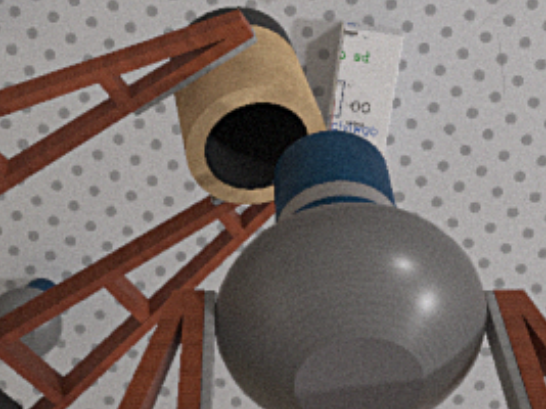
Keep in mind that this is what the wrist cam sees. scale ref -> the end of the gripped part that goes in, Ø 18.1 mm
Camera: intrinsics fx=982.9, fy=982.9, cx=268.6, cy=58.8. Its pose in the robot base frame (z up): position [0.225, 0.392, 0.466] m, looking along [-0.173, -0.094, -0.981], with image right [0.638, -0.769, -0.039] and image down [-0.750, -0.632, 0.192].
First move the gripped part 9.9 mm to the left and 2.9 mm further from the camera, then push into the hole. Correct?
Not yet. Tilt the gripped part's rear end 8 deg to the right and 3 deg further from the camera, pivoting on its tip. Then make that move, and push it straight in.

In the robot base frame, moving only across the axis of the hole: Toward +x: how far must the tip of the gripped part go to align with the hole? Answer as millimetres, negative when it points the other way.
-9.9

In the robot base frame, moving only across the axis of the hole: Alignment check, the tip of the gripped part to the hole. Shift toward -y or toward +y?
+y

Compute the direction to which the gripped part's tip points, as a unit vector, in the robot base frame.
[0.20, 0.25, -0.95]

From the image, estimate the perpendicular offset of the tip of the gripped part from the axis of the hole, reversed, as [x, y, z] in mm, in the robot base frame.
[-9.9, 3.0, 0.0]
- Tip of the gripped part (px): (330, 175)
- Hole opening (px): (257, 147)
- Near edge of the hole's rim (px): (241, 105)
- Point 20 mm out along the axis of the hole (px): (279, 220)
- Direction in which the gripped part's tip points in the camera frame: [-0.03, -0.49, 0.87]
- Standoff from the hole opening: 17.3 mm
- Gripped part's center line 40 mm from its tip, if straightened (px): (406, 368)
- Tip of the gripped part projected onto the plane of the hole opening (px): (306, 115)
